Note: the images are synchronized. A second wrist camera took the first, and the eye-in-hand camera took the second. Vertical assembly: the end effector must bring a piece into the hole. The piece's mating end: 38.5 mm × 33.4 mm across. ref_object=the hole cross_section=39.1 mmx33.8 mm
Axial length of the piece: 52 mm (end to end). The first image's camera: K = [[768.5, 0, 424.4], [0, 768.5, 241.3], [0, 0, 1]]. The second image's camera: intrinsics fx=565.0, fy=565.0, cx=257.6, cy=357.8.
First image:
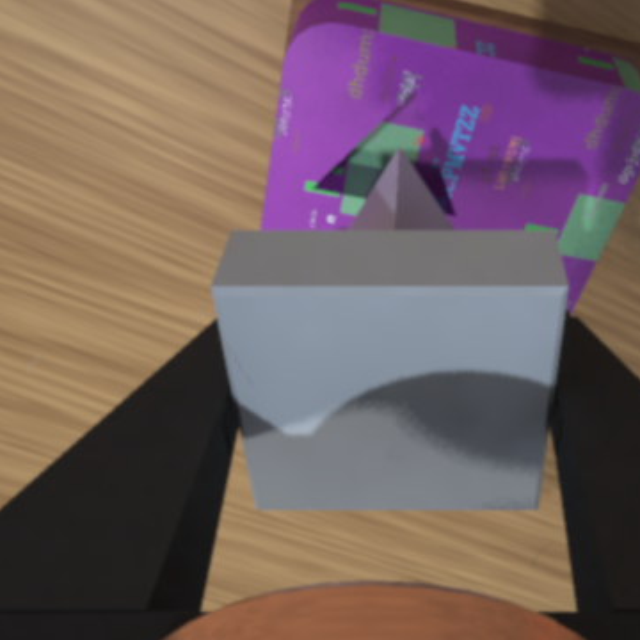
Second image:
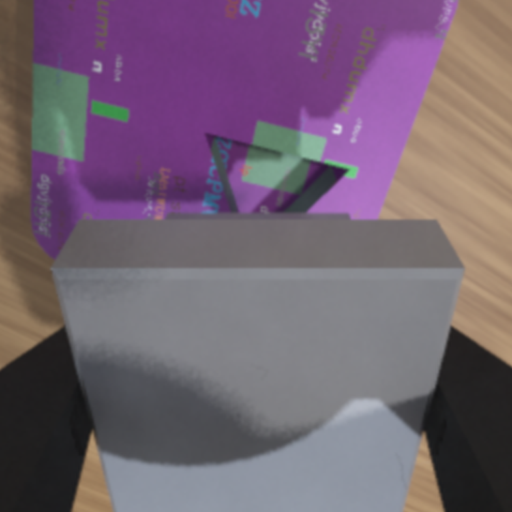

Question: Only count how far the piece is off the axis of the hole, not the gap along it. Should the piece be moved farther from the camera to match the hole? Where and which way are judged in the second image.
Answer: No
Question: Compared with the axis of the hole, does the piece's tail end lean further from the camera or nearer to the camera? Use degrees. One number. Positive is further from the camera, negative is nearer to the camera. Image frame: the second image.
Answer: +4
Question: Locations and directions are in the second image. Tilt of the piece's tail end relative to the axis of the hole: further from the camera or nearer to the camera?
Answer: Further
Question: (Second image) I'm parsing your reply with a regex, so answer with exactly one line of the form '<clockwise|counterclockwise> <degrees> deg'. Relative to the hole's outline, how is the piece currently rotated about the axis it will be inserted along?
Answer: counterclockwise 14 deg
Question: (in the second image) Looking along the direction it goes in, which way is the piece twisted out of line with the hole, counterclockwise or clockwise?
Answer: It's twisted 14° counterclockwise out of line.
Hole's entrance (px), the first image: x=394, y=167
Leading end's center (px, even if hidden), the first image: x=401, y=234
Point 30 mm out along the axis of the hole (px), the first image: x=390, y=240
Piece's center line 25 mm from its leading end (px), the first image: x=398, y=307
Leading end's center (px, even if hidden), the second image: x=258, y=257
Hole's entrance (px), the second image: x=268, y=193
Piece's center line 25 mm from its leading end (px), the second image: x=258, y=320
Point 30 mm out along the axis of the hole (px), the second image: x=269, y=236
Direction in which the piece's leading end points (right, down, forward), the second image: [0.00, -0.62, 0.79]
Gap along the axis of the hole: 3.29 cm
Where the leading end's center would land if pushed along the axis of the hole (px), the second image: x=258, y=206
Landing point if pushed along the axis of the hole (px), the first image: x=404, y=155
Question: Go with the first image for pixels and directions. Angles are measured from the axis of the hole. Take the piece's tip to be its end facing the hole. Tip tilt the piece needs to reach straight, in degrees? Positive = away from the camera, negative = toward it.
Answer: -3°
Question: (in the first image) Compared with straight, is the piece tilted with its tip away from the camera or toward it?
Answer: It's tilted with its tip away from the camera.
